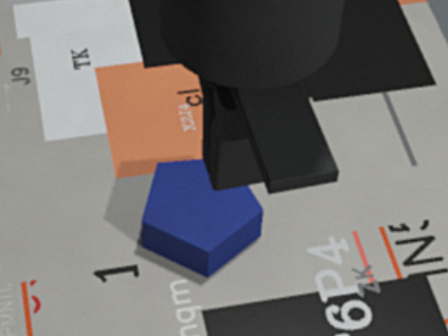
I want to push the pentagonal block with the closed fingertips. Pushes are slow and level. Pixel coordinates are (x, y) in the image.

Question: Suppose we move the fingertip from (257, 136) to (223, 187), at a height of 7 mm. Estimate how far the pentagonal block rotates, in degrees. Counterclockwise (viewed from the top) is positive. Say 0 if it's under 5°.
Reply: 0
